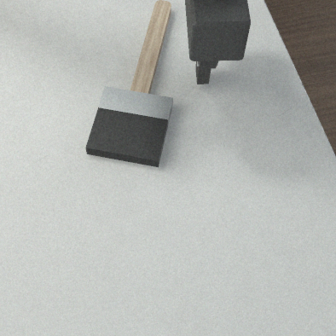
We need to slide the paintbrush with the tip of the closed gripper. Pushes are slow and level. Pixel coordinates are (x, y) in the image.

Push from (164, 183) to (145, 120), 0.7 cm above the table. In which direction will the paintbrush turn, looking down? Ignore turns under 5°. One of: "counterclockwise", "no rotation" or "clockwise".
no rotation
